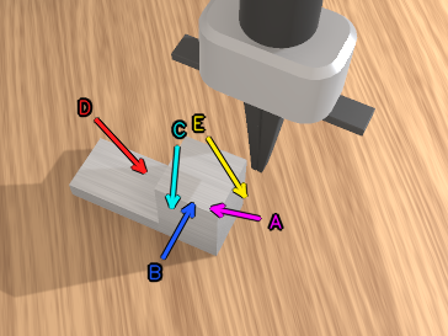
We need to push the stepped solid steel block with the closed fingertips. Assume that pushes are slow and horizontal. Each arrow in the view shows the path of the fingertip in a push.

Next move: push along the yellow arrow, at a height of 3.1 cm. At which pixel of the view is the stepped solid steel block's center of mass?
[181, 193]

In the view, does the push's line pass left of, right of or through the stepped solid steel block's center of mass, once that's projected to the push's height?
Right of it

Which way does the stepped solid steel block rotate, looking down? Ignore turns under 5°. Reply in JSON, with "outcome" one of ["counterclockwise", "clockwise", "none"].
{"outcome": "clockwise"}
